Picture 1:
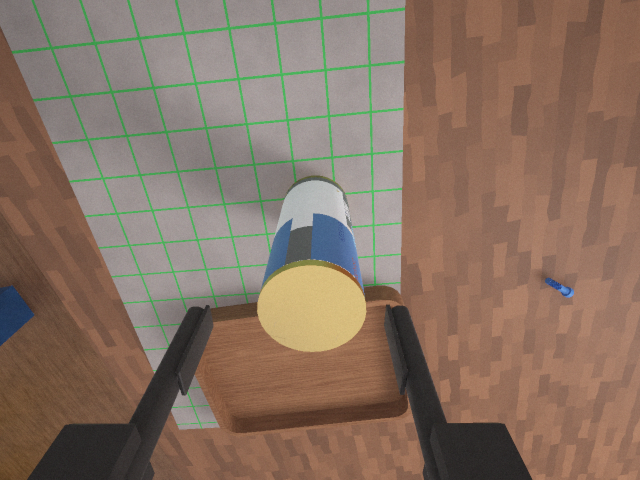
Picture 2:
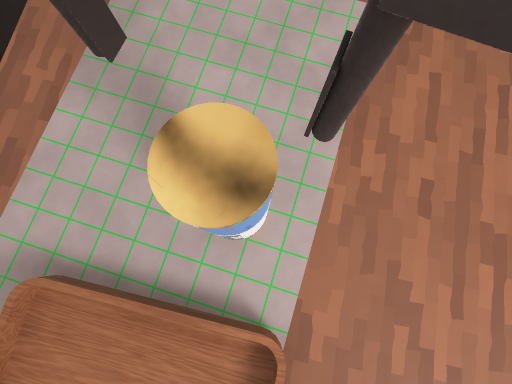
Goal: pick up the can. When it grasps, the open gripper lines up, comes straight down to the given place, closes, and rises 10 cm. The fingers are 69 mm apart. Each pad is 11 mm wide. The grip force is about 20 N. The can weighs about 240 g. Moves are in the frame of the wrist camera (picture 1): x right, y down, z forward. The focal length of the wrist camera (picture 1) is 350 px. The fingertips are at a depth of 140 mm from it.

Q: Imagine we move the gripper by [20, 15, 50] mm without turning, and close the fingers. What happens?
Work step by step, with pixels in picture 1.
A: Open fingertips: [276, 323] and [404, 323]
Their height above the table: 122 mm
Way in: a finger hits the can at [270, 332].
Answer: A finger hits the can on the way in.

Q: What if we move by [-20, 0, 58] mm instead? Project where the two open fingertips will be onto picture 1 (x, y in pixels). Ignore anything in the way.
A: [207, 293] and [329, 292]

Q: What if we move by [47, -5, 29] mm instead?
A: [326, 292] and [470, 291]

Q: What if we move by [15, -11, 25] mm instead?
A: [259, 279] and [406, 279]

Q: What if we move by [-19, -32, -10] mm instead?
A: [152, 235] and [339, 234]
